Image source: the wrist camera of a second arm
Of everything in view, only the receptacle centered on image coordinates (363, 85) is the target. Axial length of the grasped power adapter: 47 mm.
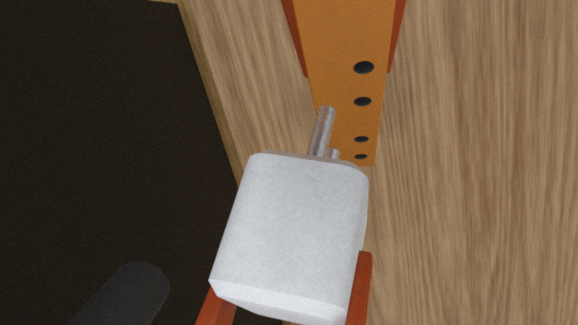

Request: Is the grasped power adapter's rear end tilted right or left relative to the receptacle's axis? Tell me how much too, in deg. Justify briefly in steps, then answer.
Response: Tip at [330, 131]
30 mm back along its center line: [304, 240]
If it were straight, that would be at [333, 246]
The difference has a component of 27.5 px left
At about 4.23 px/mm, that's 27.5 / 4.23 = 6.5 mm
Its rear end leans asin(6.5 / 30) = 13° that way, so its tip points right
=> Left, 13°
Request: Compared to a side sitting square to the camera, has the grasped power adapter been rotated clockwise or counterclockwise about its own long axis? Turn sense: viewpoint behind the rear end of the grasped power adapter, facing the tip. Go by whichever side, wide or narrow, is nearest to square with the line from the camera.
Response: Counterclockwise
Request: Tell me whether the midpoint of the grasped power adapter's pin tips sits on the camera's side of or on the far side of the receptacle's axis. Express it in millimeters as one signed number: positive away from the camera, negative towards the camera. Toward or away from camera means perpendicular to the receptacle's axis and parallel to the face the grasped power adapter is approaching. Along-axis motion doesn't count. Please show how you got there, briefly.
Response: Tip at [330, 131], receptacle at [363, 85]
Gap along the axis ≈ 24.5 mm
Pushed straight in, it lands at [328, 52]
Its miss has a component of 35.5 px towards the camera
Scale that way ≈ 2.04 px/mm
Offset = 35.5 / 2.04 = 17.4 mm
=> -17.4
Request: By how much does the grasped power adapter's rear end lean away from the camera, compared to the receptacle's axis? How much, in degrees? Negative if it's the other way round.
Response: -7
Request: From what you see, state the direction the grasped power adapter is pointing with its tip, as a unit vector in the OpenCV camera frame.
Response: [0.21, -0.91, 0.37]
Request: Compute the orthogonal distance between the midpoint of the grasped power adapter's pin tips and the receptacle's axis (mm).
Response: 20.0 mm
